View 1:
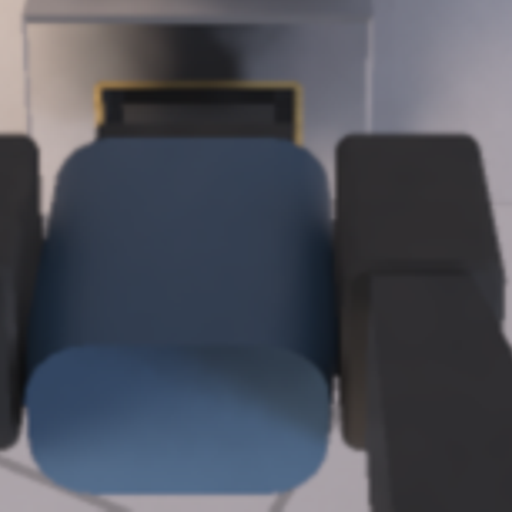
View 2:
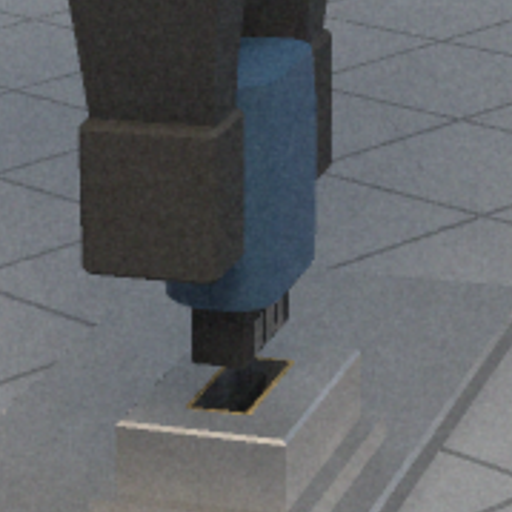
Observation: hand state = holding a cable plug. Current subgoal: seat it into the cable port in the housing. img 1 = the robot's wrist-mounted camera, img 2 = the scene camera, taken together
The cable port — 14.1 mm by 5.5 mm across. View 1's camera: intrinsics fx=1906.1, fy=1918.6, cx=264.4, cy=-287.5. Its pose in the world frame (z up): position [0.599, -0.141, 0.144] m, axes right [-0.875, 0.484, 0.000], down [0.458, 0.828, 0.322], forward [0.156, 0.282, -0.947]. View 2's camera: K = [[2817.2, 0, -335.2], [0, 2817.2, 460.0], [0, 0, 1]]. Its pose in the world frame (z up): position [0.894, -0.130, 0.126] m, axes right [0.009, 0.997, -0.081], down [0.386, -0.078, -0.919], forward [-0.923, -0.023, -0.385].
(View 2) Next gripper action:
It's lined up and straight, so slide it straight in.

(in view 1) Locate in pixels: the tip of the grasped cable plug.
(196, 153)

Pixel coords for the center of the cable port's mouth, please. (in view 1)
(198, 120)

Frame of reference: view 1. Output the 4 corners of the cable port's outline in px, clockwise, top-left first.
(100, 86), (295, 86), (295, 153), (102, 153)

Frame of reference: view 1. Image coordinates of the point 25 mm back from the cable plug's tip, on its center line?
(180, 387)

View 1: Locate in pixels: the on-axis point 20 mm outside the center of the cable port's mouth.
(188, 288)

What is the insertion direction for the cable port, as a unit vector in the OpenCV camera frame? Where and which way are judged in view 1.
[0.00, -0.32, 0.95]

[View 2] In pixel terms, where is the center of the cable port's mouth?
(241, 384)

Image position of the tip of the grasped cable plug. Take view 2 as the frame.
(241, 342)

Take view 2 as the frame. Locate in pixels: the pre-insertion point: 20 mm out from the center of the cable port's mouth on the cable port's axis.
(240, 187)

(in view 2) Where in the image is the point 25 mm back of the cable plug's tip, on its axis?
(240, 91)

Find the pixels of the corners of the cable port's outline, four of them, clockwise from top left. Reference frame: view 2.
(236, 356), (290, 362), (246, 413), (190, 407)

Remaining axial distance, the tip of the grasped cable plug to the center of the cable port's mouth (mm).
4.4 mm

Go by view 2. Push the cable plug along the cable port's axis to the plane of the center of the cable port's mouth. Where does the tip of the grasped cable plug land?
(241, 384)

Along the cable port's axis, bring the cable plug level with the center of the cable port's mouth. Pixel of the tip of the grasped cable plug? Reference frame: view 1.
(198, 120)
